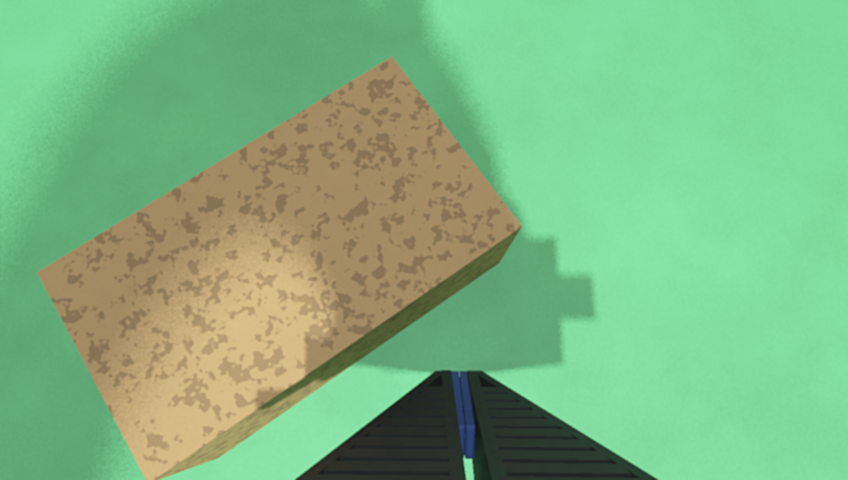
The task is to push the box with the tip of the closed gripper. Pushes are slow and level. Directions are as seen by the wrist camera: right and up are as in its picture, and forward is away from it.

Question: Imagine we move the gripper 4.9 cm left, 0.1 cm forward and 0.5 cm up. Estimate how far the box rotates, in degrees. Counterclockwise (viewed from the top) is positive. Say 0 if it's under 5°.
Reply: -16

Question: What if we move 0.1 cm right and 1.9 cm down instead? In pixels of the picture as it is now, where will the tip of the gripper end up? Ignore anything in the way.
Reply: (462, 450)

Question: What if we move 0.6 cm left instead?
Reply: (437, 384)

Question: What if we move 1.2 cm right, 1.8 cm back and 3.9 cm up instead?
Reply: (507, 254)
